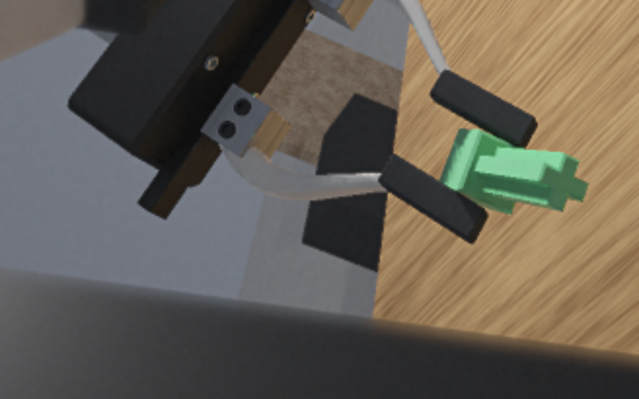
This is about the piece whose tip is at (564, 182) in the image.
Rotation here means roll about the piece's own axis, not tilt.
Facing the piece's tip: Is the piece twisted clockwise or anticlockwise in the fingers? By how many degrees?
9° anticlockwise
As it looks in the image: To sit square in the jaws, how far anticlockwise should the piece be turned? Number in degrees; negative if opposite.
-9
